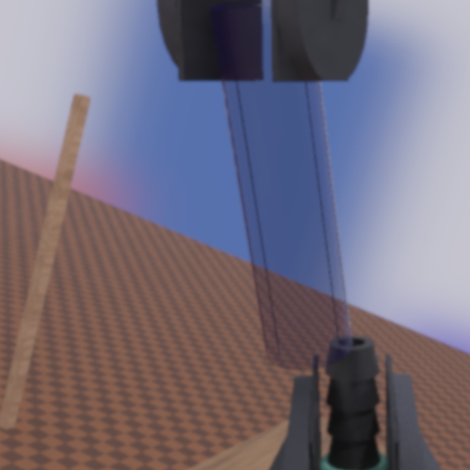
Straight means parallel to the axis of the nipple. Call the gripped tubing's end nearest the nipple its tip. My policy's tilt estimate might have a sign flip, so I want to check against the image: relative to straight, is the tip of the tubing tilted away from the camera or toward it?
The tip is tilted away from the camera.
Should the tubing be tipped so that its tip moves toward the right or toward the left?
Its tip should move toward the left.
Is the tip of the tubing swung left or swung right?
It's swung right.
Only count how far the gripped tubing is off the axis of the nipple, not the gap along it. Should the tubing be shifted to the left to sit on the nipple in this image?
No
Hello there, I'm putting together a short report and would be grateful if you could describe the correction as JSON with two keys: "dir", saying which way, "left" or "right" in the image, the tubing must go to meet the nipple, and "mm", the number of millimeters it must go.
{"dir": "right", "mm": 7}
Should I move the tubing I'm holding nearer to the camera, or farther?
I should move it farther.
